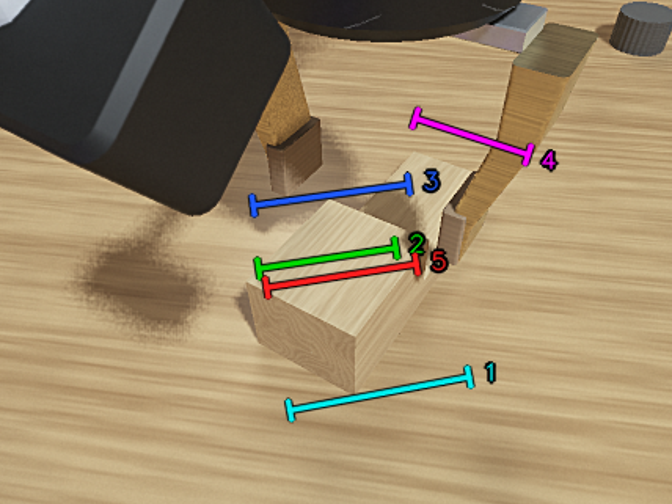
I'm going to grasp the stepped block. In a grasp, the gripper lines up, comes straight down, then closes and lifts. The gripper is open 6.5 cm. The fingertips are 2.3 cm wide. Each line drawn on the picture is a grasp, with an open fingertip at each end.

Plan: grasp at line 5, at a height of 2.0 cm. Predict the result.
A finger hits the stepped block on the way in.
